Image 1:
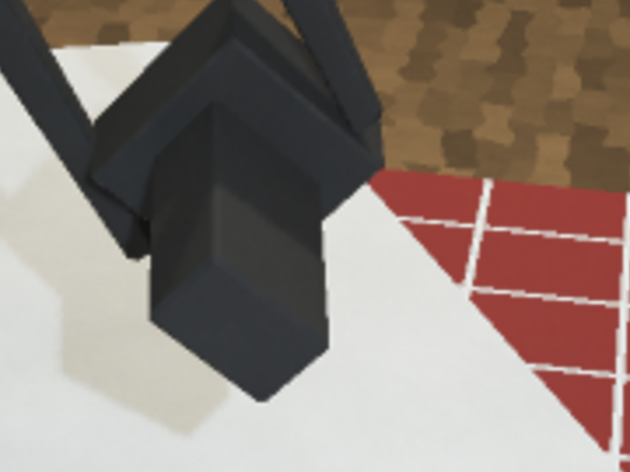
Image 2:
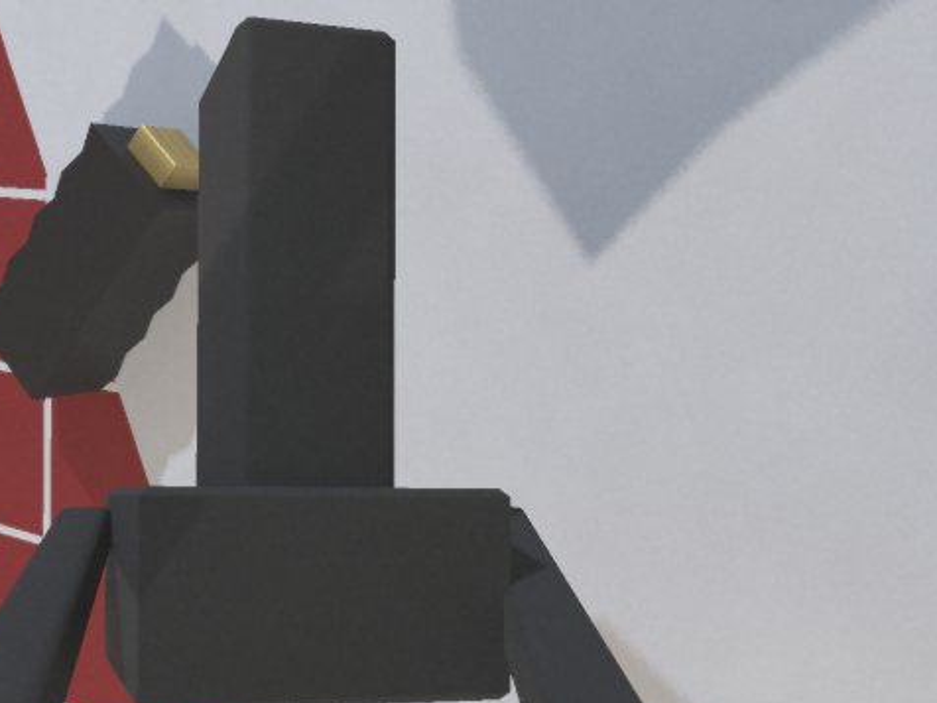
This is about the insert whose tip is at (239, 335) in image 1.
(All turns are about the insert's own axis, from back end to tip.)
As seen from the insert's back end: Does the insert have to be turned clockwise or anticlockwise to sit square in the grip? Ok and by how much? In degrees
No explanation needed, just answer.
anticlockwise, 14°

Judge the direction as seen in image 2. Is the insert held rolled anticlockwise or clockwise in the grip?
clockwise

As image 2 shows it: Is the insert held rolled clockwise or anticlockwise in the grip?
clockwise

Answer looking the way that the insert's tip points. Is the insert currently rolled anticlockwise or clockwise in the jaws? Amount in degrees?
clockwise, 14°
